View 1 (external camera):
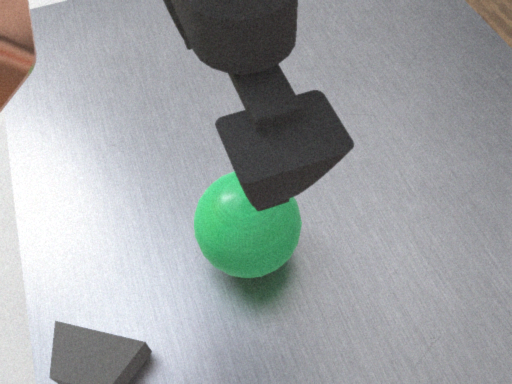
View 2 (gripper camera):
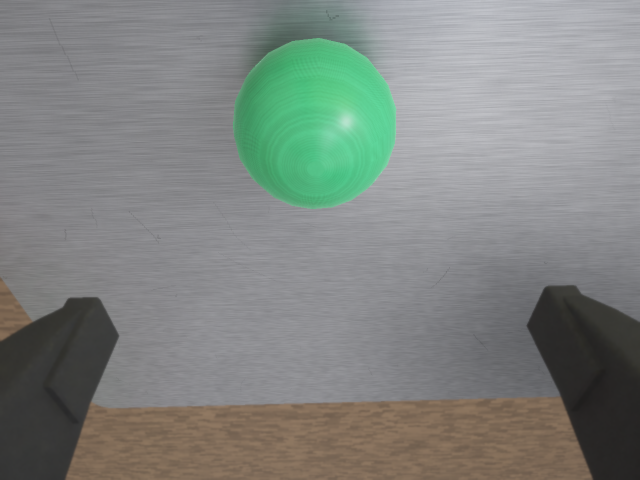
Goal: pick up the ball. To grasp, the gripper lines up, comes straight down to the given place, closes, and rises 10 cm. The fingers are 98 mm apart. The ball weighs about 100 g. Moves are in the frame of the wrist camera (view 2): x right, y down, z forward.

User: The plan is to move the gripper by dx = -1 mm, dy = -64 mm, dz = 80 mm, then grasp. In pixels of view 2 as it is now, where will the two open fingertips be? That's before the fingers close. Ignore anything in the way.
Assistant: [202, 130] and [435, 125]

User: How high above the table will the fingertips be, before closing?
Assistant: 36 mm

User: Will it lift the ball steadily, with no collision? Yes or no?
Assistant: Yes

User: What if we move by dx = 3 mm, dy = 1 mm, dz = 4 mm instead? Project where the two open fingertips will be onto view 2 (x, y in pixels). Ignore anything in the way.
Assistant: [131, 316] and [538, 306]

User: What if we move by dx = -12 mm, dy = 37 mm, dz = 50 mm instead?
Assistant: [147, 395] and [427, 388]

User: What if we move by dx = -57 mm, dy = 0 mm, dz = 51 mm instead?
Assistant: [23, 290] and [299, 283]
